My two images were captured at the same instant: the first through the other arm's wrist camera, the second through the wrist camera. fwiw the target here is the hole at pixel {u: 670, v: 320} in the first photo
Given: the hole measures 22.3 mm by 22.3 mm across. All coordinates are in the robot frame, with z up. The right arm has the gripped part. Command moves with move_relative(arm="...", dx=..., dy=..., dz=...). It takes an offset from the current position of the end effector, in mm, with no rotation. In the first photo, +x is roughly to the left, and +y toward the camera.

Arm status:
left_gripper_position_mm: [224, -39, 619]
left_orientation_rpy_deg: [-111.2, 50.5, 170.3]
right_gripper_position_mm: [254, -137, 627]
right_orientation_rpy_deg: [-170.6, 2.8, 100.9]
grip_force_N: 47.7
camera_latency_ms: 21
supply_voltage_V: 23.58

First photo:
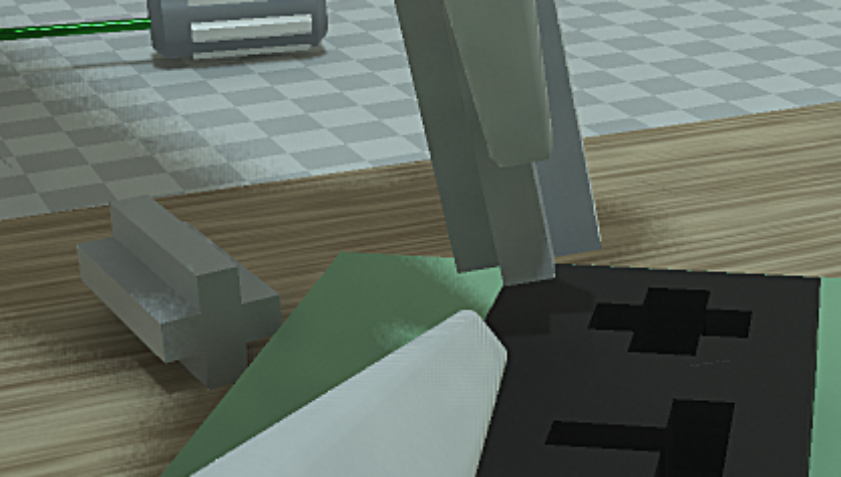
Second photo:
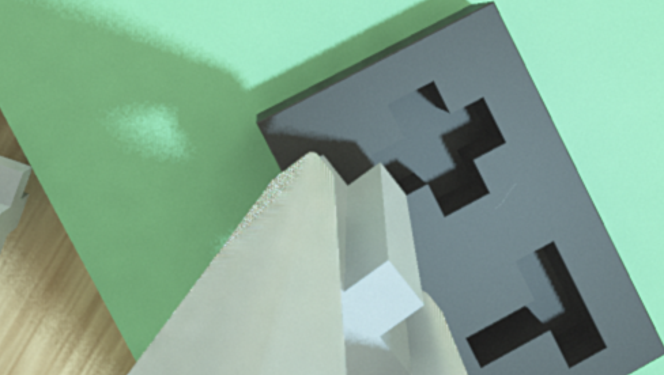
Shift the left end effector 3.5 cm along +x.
move_relative(arm="left", dx=35, dy=0, dz=0)
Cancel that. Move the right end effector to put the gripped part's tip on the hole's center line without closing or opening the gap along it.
move_relative(arm="right", dx=-20, dy=0, dz=0)
